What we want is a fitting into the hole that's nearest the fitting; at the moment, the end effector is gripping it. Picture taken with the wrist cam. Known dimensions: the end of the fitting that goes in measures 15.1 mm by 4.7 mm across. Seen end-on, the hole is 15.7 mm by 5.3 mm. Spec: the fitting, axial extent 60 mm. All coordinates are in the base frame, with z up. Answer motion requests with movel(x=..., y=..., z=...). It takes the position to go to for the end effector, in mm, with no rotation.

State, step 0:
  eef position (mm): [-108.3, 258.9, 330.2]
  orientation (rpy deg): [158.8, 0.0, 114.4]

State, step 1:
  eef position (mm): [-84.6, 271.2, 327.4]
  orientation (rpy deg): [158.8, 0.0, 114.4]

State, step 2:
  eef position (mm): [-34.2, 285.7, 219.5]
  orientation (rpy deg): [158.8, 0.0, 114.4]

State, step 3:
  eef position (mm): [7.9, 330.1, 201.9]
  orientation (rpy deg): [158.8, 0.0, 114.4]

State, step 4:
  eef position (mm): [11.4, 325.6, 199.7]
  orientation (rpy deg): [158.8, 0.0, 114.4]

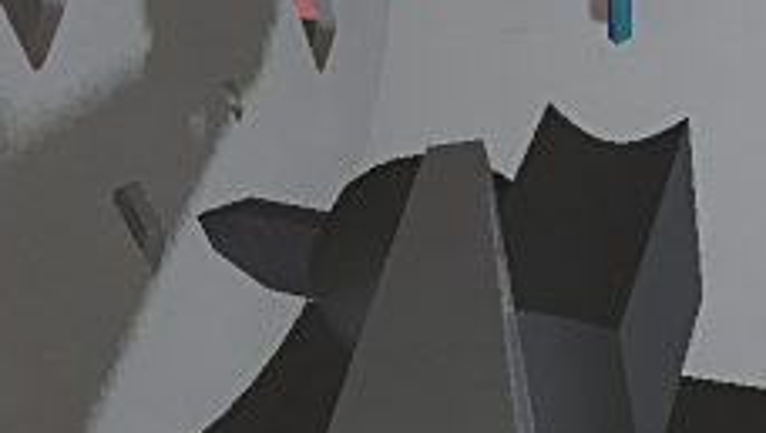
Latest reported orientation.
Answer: [158.8, 0.0, 114.4]
